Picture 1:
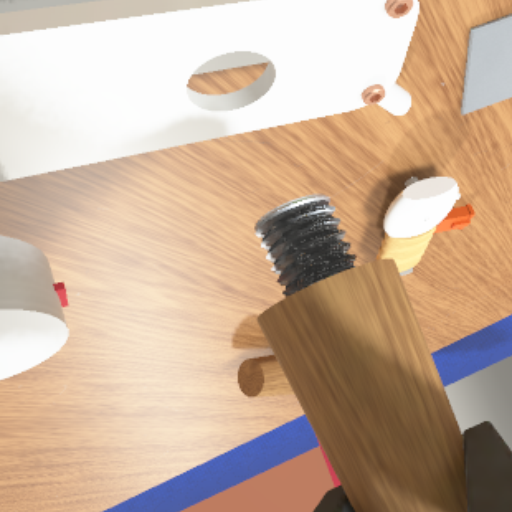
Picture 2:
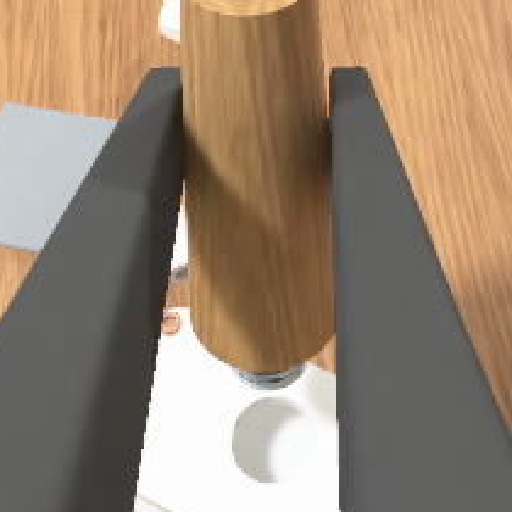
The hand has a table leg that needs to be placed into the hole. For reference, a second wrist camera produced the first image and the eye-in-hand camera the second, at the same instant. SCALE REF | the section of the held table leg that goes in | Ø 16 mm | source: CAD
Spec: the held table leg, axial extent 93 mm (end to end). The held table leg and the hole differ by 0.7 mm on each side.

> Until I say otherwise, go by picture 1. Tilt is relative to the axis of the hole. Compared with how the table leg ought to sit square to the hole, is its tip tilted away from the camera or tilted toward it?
Toward it
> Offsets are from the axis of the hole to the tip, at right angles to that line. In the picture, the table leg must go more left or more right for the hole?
More left
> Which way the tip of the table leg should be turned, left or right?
It should be turned to the right.
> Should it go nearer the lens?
Yes
